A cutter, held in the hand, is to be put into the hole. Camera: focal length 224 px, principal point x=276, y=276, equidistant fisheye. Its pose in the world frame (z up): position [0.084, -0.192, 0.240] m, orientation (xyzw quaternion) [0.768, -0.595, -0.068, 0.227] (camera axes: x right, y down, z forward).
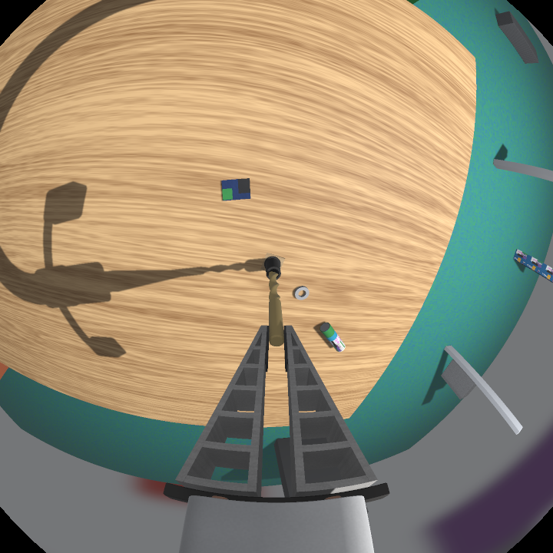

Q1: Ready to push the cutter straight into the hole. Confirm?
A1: Yes. It's lined up and straight, so slide it straight in.
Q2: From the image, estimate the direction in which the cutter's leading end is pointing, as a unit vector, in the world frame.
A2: [0.00, -0.14, -0.99]
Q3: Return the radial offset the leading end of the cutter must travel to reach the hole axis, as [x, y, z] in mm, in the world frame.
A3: [-0.1, 0.0, 0.0]
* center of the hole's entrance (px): x=273, y=273
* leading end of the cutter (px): x=273, y=273
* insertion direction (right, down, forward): [-0.05, -0.39, 0.92]
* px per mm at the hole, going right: 0.9
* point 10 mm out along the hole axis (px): x=273, y=277
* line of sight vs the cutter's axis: 23°
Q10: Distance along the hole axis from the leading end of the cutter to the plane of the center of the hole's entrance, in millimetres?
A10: Hard to tell from this far: roughly 0 to 9 mm. A closer look would settle it.
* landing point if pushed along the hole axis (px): x=273, y=273
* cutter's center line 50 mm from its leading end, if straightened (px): x=275, y=294
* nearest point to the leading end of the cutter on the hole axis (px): x=273, y=273
